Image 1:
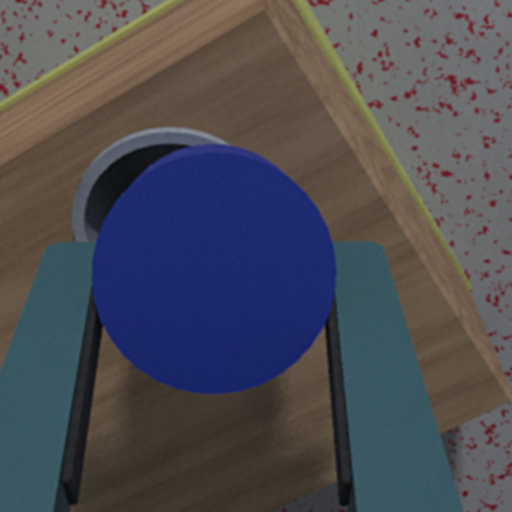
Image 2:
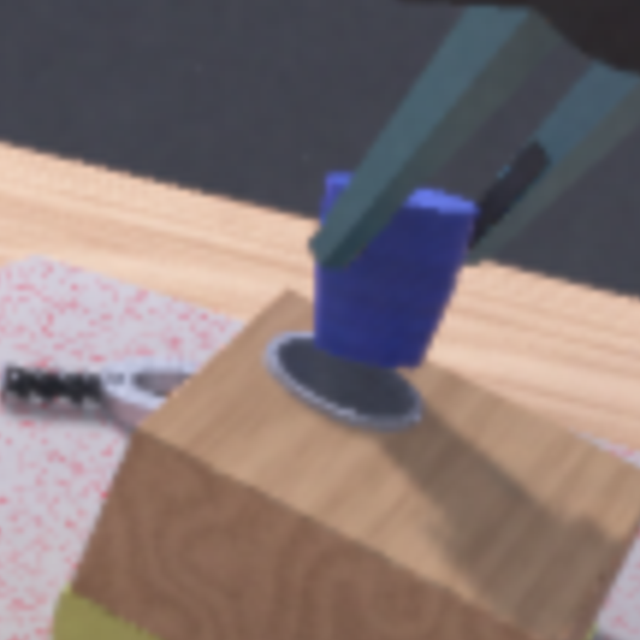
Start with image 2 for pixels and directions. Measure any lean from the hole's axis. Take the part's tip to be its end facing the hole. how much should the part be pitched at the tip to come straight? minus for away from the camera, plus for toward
-14°
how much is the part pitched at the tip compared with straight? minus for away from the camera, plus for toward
+14°
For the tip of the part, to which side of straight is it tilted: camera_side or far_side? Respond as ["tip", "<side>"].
["tip", "camera_side"]
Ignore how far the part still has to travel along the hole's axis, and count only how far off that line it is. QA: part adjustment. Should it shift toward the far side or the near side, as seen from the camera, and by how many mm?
Near side, 6 mm
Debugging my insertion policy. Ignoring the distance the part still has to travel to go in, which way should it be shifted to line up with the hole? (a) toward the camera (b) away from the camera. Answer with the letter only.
a
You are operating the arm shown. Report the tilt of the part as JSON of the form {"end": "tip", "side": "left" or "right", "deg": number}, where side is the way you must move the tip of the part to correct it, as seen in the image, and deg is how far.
{"end": "tip", "side": "left", "deg": 11}
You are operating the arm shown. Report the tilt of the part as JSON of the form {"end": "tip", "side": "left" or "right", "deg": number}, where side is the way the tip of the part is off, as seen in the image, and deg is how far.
{"end": "tip", "side": "right", "deg": 11}
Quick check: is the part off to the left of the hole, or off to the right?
It's off to the right.
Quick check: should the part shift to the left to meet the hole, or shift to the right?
It should shift to the left.
